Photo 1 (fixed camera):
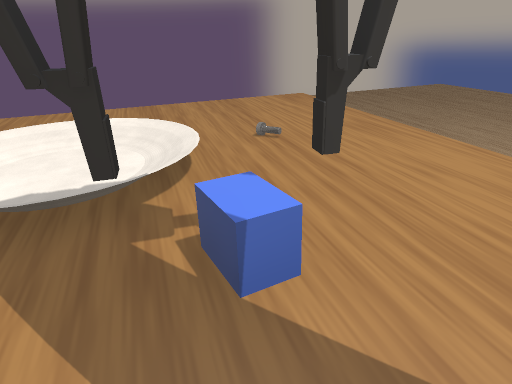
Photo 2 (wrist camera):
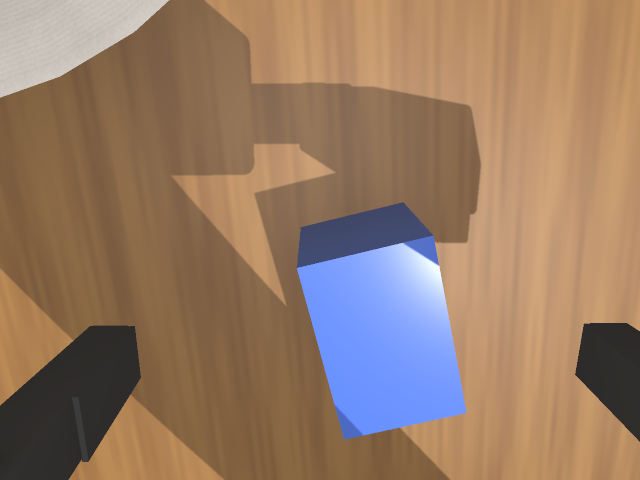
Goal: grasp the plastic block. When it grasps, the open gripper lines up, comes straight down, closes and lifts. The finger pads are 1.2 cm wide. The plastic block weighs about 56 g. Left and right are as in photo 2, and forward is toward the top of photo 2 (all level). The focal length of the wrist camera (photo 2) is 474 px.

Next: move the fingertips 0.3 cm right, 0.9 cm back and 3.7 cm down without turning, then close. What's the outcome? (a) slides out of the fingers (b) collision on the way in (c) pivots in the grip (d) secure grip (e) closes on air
d

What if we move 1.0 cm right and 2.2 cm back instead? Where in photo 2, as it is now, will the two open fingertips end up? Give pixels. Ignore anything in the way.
(194, 437) and (609, 433)

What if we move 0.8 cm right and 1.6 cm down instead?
(193, 318) and (574, 316)
